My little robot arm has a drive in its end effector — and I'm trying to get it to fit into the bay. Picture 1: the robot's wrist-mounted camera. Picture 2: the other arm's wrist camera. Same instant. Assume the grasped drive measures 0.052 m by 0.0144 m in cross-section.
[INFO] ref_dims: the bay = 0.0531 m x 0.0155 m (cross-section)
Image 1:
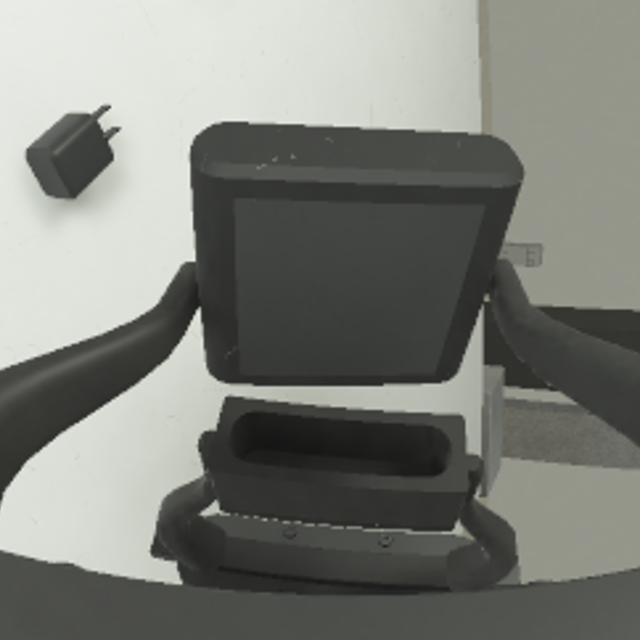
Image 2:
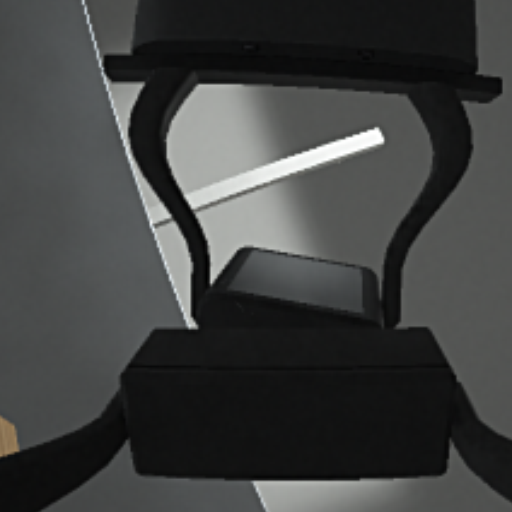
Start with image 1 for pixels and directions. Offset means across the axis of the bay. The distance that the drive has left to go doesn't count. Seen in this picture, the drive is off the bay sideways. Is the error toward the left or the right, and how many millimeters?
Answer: Toward the left, 1.5 mm
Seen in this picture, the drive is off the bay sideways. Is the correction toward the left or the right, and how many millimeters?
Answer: Toward the right, 1.5 mm
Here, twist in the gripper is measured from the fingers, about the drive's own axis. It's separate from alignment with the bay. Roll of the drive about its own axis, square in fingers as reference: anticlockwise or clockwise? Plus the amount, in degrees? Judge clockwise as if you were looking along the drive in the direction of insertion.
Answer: Anticlockwise, 6°
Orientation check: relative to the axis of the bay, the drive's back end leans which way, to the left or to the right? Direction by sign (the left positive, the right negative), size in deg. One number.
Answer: -4
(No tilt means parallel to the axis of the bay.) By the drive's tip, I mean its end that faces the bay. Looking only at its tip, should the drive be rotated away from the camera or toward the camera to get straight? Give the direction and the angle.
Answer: Toward the camera, 2°
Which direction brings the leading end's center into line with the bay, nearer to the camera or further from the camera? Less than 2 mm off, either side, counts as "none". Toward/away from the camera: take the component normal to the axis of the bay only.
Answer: none
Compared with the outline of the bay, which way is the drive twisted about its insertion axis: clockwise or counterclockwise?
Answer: It's twisted counterclockwise.
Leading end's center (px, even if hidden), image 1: (334, 362)
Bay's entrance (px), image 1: (340, 445)
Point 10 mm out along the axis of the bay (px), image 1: (340, 422)
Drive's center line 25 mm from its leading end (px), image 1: (345, 276)
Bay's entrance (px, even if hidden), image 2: (291, 377)
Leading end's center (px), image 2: (288, 332)
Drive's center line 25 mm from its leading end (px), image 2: (297, 300)
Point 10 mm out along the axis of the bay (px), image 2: (292, 359)
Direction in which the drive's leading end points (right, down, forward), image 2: [-0.03, 0.29, -0.96]
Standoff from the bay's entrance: 30.4 mm
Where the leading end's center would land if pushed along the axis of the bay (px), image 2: (283, 381)
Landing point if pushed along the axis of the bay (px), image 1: (333, 441)
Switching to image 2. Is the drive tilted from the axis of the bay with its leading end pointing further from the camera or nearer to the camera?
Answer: Further
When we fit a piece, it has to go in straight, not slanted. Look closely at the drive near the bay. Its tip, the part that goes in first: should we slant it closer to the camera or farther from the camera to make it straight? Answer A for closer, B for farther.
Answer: A
